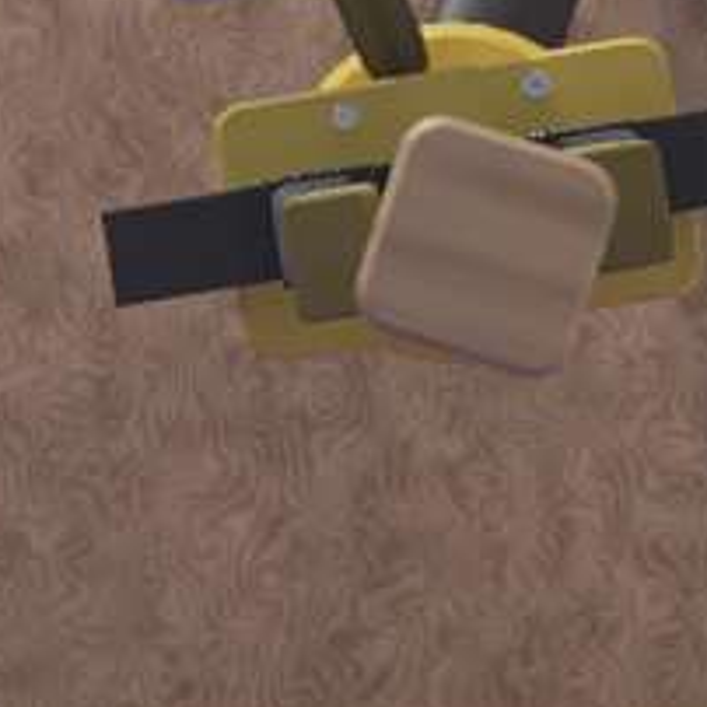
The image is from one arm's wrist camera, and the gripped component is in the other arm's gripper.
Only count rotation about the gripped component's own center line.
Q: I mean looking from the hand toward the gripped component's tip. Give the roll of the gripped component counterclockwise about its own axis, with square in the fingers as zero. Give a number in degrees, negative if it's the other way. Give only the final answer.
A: 27
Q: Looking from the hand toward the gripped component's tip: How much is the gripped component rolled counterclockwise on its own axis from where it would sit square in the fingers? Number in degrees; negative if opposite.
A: 27
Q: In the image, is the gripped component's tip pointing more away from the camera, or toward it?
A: Toward
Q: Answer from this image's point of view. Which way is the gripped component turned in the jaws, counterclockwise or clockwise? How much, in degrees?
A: Clockwise, 27 degrees
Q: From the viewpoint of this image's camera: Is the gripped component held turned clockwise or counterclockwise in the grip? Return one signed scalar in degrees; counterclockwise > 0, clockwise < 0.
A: -27
